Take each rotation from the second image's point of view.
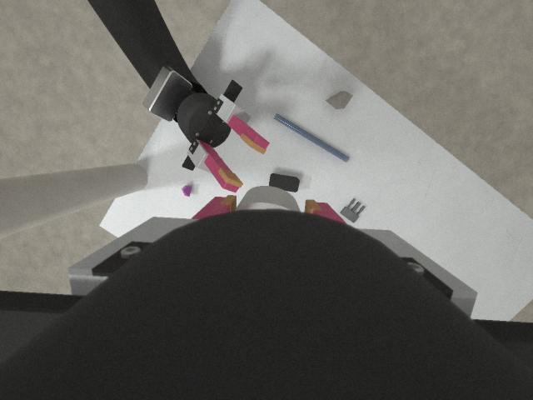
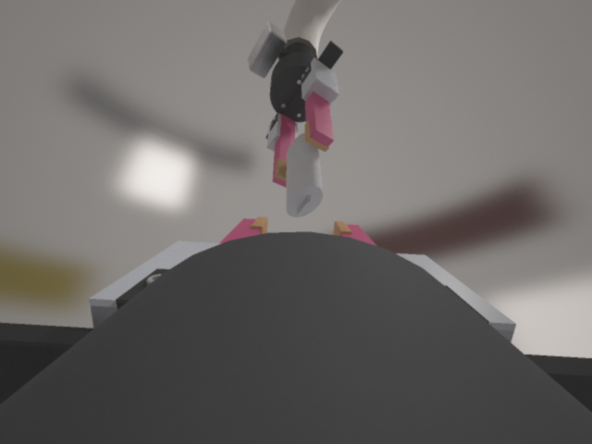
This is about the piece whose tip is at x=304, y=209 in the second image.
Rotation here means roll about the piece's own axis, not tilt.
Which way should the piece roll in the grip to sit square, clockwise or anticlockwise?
clockwise
